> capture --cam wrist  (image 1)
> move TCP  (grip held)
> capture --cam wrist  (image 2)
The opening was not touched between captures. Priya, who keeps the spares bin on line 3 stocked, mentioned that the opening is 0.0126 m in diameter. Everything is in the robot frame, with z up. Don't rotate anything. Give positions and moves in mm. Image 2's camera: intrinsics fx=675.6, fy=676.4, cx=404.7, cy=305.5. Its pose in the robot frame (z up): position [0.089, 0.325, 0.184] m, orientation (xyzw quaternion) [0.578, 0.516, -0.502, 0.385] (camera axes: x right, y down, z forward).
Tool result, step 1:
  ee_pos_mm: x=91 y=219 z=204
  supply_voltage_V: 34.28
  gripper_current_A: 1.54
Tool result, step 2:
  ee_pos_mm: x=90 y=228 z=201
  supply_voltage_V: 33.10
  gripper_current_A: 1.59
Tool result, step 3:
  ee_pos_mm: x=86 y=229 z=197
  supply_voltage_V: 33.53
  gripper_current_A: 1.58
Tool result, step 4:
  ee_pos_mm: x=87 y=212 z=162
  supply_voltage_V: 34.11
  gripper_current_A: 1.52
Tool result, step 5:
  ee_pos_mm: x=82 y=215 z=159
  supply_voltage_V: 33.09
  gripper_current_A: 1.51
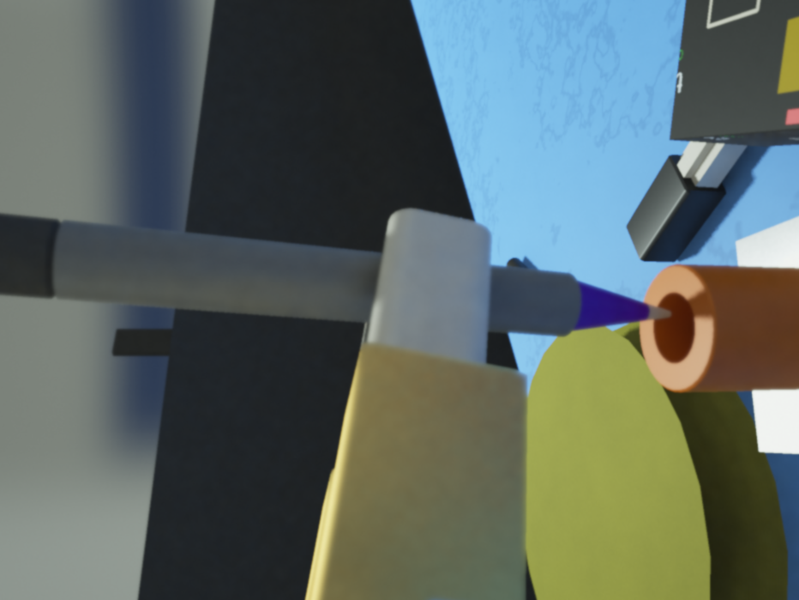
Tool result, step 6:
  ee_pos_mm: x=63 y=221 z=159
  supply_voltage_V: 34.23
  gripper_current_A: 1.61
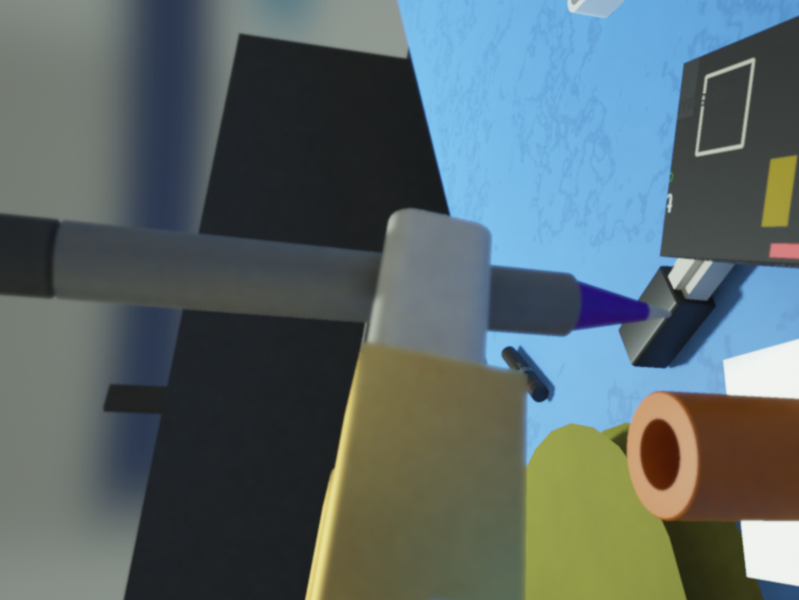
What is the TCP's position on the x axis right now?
63
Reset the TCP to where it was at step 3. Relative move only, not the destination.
x=23 y=8 z=38
